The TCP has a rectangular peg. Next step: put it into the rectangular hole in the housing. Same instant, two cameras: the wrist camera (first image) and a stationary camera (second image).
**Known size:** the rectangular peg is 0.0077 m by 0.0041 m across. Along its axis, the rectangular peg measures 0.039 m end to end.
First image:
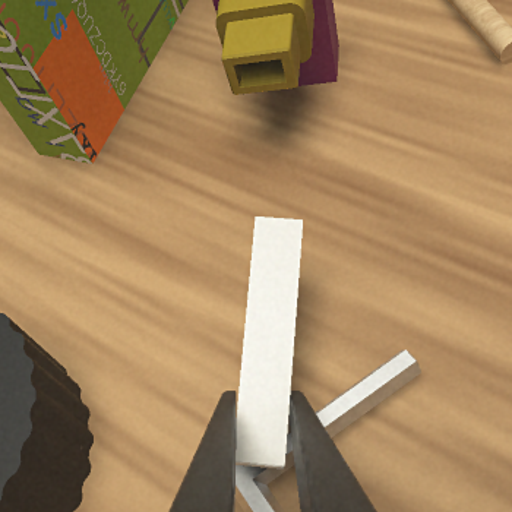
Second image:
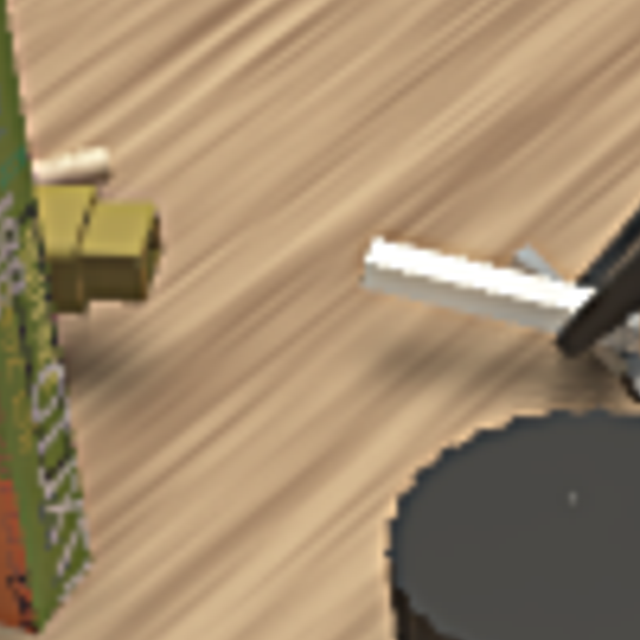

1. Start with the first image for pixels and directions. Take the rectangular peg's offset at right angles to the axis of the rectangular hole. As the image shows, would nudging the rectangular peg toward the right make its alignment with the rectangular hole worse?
Yes
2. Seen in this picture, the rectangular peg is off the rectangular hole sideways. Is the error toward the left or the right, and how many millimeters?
Toward the right, 5.8 mm
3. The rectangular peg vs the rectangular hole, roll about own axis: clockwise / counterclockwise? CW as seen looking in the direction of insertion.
clockwise
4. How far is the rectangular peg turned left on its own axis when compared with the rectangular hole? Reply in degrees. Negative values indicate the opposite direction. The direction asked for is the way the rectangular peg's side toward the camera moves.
-14
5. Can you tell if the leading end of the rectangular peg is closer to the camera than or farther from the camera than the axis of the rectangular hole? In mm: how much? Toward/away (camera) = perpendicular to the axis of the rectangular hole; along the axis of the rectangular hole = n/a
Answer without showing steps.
2.7 mm farther
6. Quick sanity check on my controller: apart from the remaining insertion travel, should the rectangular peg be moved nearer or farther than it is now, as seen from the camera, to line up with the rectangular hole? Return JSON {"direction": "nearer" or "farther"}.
{"direction": "nearer"}
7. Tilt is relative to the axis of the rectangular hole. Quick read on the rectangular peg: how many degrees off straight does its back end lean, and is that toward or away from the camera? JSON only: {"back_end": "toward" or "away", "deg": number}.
{"back_end": "away", "deg": 12}
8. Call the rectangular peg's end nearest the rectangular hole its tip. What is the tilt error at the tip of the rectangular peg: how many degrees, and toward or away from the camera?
12° toward the camera
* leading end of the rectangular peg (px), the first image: [278, 222]
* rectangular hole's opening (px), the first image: [260, 73]
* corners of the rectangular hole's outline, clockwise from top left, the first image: [233, 65], [281, 58], [286, 82], [240, 87]
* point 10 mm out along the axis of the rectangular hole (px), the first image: [255, 115]
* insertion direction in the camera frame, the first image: [0.09, -0.90, 0.43]
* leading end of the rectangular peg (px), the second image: [367, 263]
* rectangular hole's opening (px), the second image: [152, 253]
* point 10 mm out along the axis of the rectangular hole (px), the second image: [220, 255]
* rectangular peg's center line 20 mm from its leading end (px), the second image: [505, 295]
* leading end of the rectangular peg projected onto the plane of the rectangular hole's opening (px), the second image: [162, 255]
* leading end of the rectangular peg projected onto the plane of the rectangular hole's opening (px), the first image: [290, 88]
